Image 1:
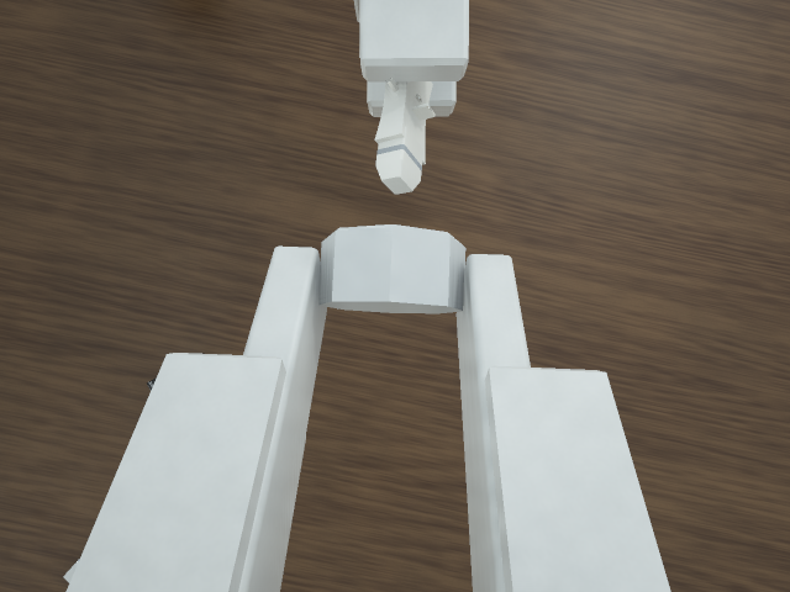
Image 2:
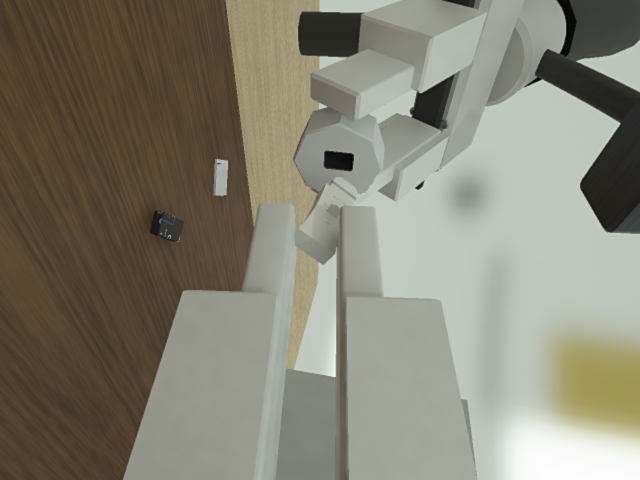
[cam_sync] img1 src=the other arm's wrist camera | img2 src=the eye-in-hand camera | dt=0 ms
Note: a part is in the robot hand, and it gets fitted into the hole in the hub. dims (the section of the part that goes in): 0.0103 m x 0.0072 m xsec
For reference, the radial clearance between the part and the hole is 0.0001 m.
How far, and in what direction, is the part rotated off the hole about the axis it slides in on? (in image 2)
29 degrees clockwise
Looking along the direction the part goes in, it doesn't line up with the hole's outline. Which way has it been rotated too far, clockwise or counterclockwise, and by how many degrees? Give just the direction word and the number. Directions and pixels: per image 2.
clockwise 29
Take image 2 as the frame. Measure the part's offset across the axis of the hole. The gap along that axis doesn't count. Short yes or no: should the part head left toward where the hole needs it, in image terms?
Yes
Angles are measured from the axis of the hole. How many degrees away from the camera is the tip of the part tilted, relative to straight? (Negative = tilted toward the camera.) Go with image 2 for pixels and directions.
2°
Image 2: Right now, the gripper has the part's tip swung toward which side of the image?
Right
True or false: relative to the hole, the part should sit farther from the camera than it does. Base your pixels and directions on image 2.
False
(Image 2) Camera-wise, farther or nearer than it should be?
Farther
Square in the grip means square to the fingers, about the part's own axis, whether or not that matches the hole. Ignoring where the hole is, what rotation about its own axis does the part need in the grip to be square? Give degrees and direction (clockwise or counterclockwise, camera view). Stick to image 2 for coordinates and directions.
30° counterclockwise
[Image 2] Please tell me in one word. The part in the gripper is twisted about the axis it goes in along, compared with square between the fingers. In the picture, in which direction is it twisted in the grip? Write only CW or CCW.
CW
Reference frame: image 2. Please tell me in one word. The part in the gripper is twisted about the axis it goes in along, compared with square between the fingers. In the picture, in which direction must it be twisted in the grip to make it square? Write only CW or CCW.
CCW
